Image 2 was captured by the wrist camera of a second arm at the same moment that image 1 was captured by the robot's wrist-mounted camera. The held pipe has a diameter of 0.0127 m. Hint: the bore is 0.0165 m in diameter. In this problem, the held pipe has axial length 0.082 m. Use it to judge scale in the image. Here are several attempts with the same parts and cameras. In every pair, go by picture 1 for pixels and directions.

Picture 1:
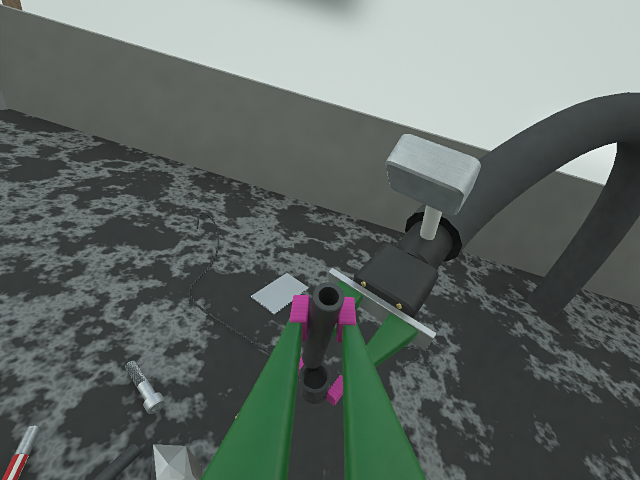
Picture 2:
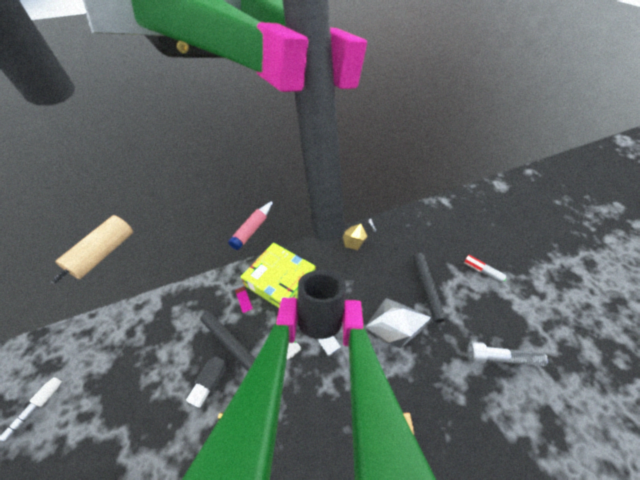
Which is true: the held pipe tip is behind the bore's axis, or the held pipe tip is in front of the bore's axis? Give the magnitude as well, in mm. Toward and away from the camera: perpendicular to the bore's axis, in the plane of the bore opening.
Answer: behind, 0.7 mm
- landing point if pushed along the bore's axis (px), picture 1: (312,374)
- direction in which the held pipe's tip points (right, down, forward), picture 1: [-0.10, 0.60, 0.79]

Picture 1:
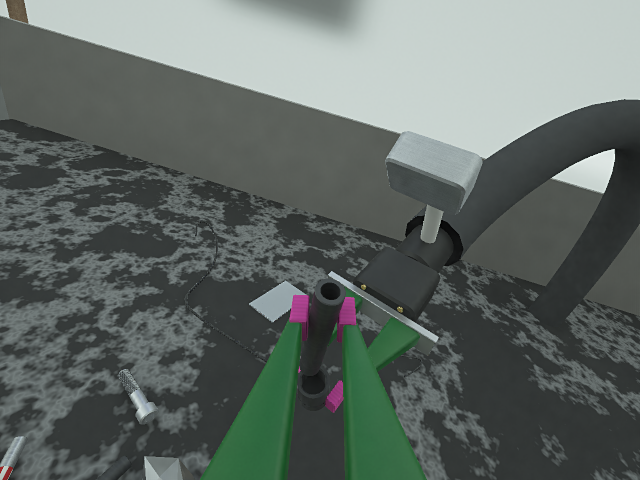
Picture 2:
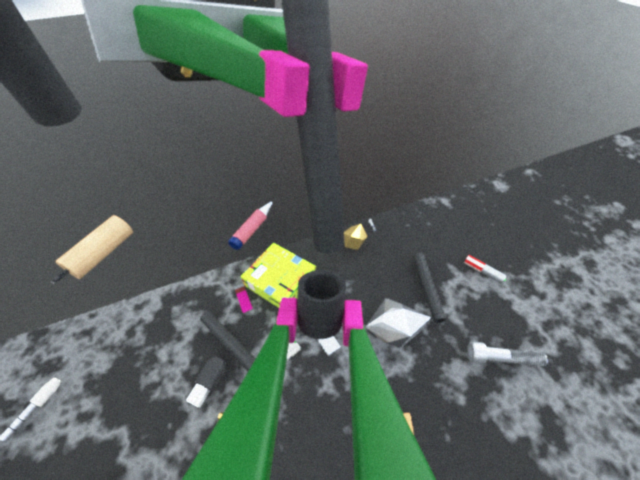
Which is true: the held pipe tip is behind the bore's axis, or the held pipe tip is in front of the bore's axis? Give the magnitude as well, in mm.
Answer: behind, 0.6 mm
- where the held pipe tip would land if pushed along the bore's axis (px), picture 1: (309,379)
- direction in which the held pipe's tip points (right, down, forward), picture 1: [-0.13, 0.66, 0.74]

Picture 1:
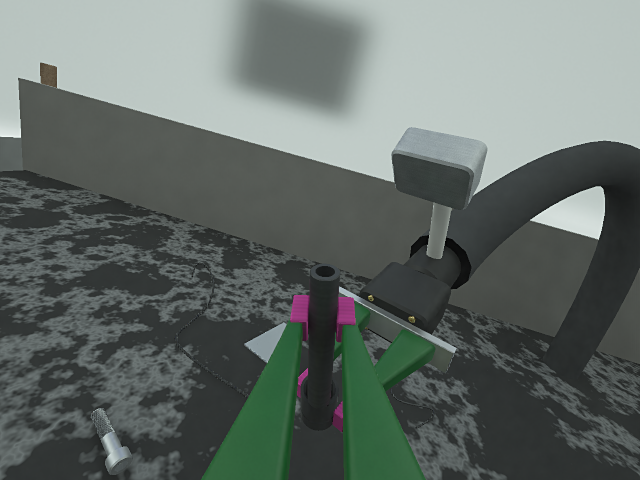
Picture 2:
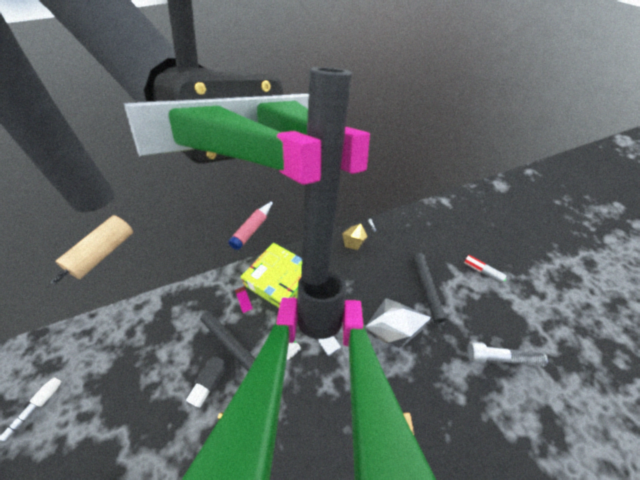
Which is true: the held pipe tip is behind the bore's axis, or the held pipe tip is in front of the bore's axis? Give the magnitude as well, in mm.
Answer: in front, 5.9 mm
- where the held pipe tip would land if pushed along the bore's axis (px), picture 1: (318,398)
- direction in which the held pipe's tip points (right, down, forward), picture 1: [-0.03, 0.88, 0.47]

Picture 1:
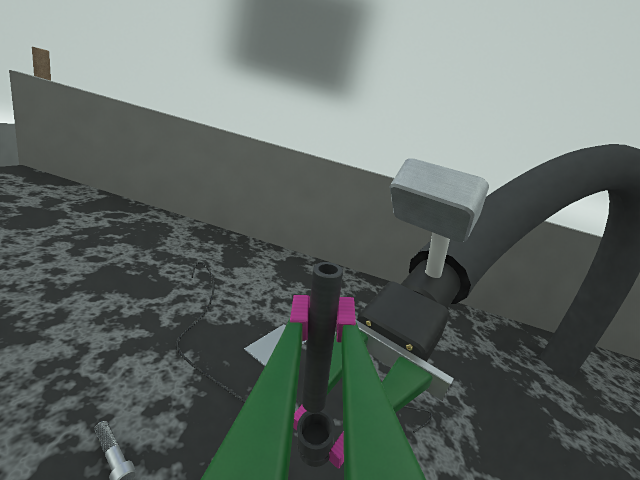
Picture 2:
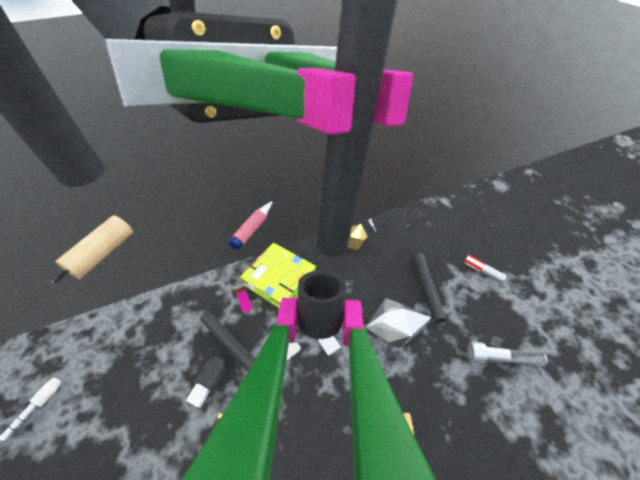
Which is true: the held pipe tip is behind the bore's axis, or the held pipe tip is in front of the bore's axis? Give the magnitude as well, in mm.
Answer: behind, 3.1 mm
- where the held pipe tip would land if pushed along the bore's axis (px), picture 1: (313,422)
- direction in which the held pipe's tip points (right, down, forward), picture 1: [-0.08, 0.90, 0.43]

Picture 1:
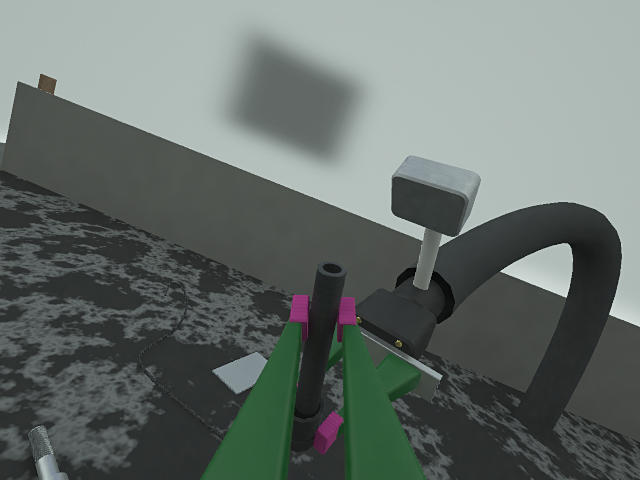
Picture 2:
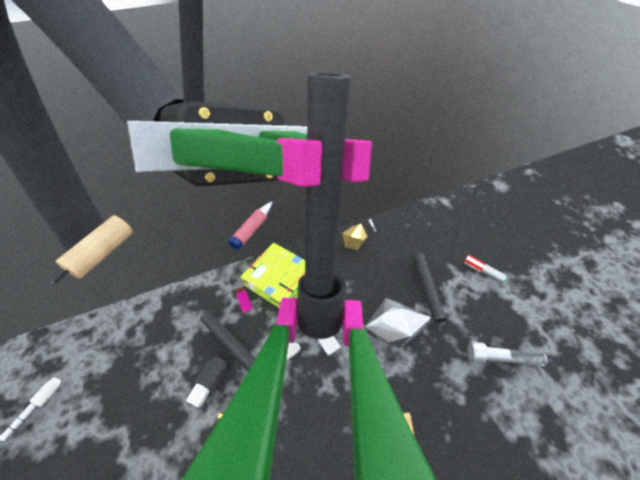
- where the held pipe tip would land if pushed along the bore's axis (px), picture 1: (306,403)
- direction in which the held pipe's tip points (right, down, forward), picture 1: [-0.15, 0.90, 0.40]

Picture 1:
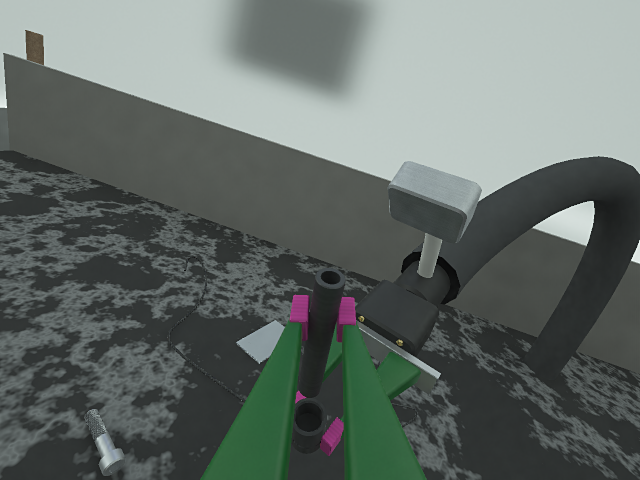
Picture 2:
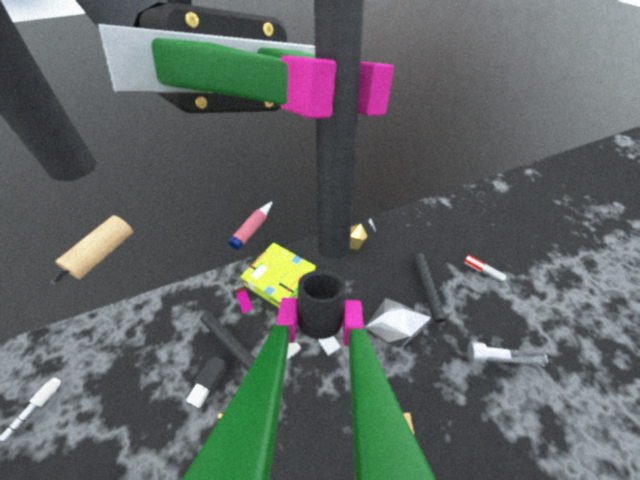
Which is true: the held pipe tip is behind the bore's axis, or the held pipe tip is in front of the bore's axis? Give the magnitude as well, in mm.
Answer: behind, 5.2 mm
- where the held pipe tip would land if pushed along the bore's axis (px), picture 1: (307,406)
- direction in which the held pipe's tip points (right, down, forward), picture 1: [-0.12, 0.82, 0.57]
